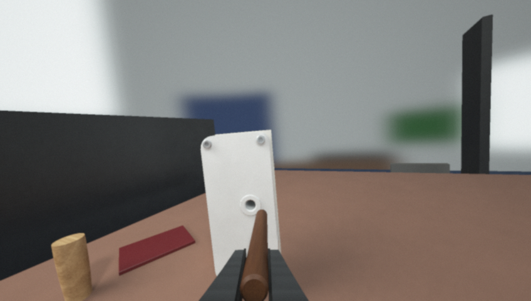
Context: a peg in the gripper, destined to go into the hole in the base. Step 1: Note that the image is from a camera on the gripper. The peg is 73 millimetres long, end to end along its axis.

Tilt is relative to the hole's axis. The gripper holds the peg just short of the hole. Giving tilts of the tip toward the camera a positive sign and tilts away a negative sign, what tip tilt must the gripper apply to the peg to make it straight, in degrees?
+11°
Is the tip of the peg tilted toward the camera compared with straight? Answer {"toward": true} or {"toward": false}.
{"toward": false}
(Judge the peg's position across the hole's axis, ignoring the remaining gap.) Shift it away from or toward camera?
Away
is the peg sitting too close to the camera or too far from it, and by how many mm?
too close to the camera, 2.2 mm
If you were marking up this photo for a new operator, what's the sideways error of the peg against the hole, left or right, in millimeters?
Right, 9.1 mm
